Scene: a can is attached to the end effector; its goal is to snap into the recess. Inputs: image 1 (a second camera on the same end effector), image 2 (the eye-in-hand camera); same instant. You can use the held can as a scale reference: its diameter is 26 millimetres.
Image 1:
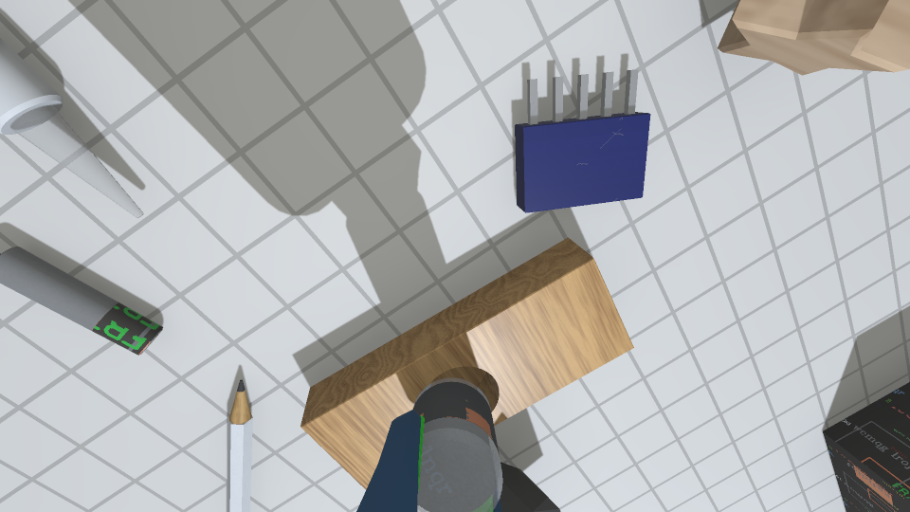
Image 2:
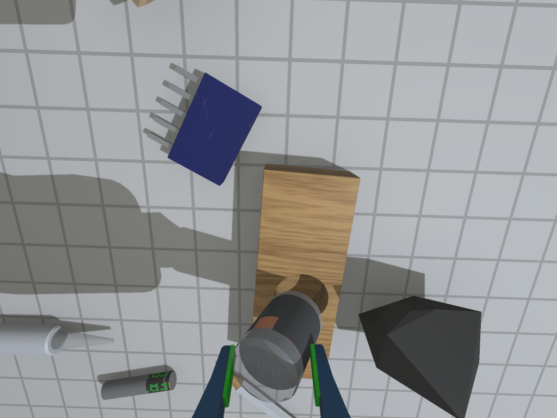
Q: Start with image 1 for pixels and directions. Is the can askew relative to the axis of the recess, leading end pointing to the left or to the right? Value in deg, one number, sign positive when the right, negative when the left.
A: 6
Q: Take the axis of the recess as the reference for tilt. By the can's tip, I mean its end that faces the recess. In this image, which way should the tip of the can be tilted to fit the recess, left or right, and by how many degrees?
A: Left, 6 degrees
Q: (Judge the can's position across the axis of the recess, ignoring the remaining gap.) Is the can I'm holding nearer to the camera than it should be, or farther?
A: It's nearer than it should be.
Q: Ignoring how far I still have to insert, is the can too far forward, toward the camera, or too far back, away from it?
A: It's too far forward.
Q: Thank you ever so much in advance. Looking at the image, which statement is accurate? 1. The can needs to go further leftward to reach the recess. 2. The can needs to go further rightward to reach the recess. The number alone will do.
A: 2
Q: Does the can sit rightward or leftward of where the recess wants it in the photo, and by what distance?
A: Leftward, 4.4 mm
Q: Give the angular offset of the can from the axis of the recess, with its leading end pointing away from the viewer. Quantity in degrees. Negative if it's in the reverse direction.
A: 21
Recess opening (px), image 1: [461, 398]
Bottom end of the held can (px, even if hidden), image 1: [452, 414]
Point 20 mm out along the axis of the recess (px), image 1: [473, 443]
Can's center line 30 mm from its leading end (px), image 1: [449, 464]
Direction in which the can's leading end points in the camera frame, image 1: [0.01, -0.05, 1.00]
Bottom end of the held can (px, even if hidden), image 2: [296, 313]
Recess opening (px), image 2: [300, 298]
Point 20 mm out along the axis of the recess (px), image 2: [304, 326]
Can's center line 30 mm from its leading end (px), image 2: [271, 356]
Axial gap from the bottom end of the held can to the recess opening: 6.8 mm
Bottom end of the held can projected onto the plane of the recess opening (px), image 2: [295, 305]
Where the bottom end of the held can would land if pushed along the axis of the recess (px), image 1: [449, 399]
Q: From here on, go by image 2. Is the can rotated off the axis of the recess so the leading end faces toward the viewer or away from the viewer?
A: Away
